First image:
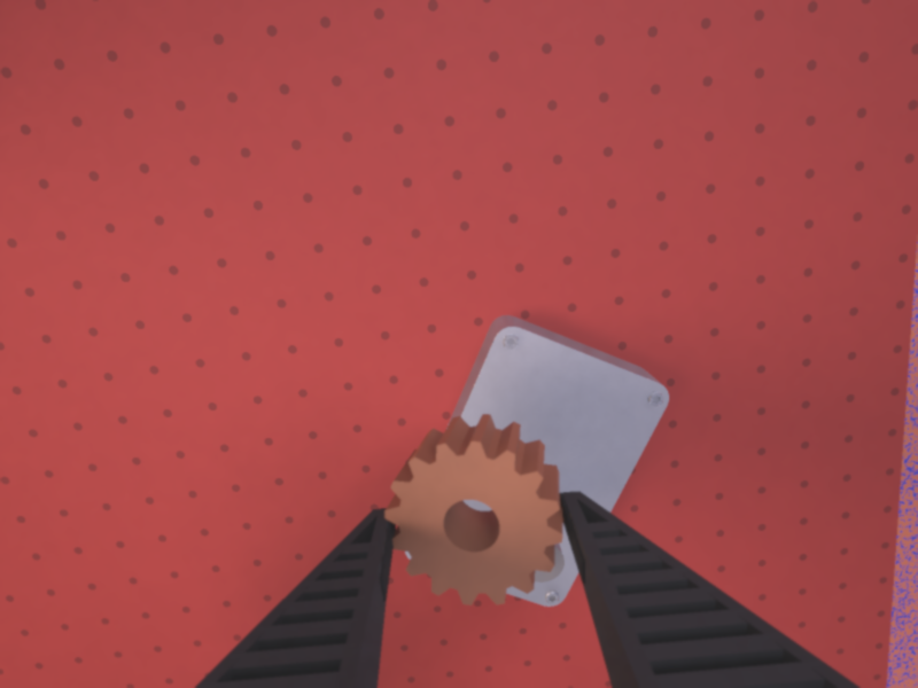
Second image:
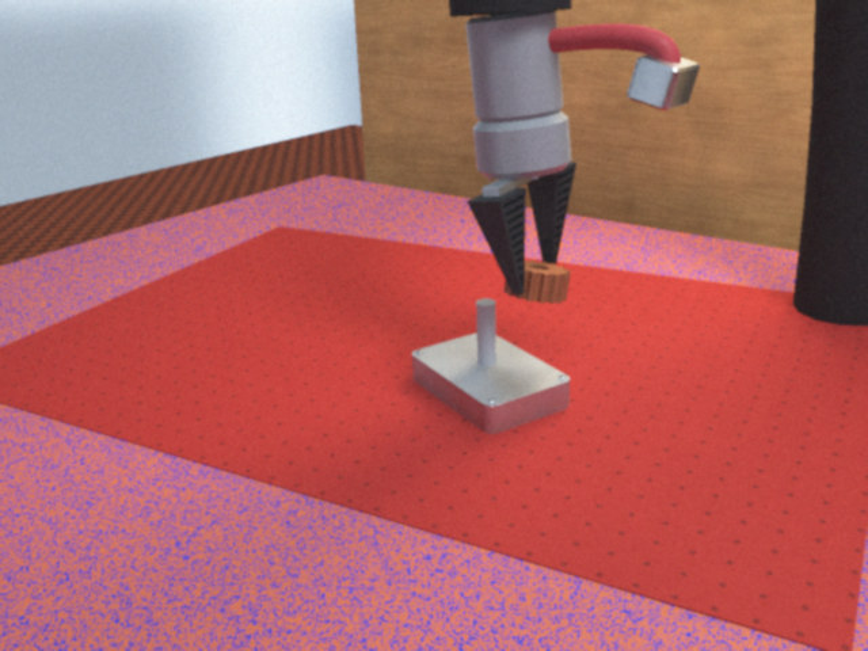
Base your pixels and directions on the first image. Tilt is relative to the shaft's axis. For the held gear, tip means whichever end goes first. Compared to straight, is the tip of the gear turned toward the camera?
No
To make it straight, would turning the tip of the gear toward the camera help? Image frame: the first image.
Yes
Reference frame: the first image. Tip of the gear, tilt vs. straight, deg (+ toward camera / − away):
-5°
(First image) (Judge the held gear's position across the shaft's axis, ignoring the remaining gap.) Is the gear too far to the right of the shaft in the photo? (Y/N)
N
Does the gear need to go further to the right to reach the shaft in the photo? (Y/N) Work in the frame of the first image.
Y
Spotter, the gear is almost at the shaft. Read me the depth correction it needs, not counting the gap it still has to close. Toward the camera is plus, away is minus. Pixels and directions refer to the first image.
-30 mm
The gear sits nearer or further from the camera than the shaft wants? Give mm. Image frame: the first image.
Nearer, 30 mm.
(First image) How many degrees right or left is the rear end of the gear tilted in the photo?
10° left.
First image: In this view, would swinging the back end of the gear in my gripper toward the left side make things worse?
Yes
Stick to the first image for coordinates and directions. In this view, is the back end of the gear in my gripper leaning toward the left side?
Yes
